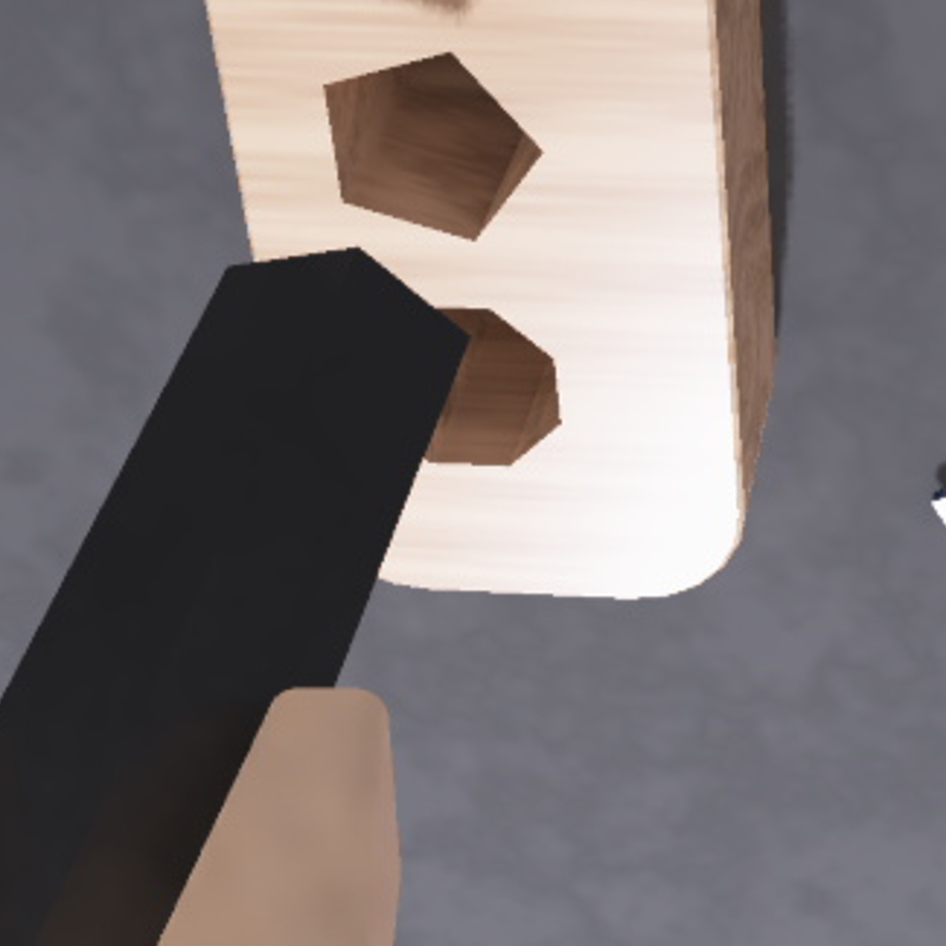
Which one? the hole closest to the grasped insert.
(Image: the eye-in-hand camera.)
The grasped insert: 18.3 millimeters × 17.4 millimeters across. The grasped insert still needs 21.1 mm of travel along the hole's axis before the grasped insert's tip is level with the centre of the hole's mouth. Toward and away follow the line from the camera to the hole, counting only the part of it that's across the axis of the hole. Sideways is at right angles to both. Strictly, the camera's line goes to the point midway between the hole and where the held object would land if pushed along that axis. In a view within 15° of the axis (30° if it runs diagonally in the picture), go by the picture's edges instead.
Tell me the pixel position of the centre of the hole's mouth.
[426, 147]
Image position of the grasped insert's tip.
[346, 325]
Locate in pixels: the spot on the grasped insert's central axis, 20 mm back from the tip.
[239, 562]
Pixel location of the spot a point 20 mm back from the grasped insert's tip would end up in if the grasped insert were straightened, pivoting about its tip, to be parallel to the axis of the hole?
[246, 518]
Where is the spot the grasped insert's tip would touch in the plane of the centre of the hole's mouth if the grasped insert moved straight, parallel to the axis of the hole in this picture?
[428, 166]
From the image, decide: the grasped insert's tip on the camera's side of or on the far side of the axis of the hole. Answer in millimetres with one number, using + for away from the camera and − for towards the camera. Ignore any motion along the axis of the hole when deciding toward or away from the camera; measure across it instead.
1.7
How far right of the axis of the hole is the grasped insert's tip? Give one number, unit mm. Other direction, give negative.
0.8
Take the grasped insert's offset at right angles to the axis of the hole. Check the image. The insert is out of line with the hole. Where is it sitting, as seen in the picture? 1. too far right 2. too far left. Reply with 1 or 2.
1
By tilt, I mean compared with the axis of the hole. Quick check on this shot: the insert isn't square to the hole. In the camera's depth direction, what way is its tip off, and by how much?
Toward the camera, 13°
